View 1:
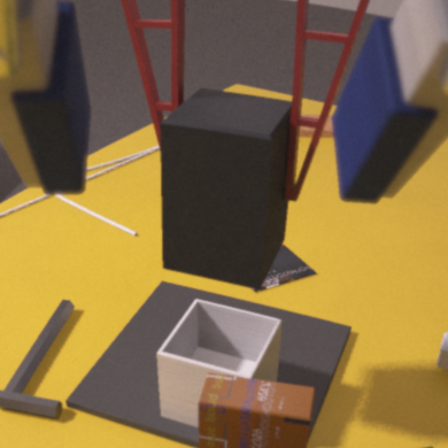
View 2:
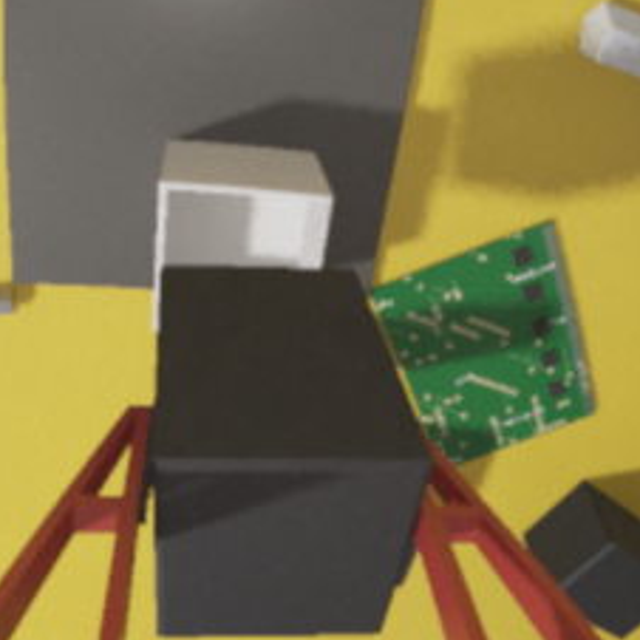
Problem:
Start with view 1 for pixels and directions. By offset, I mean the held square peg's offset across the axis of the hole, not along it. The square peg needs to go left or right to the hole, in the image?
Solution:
Left

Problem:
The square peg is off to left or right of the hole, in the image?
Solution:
Right

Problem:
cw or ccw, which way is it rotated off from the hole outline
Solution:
ccw

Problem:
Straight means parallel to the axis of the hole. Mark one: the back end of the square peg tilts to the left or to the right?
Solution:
right

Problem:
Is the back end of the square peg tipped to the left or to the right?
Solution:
right
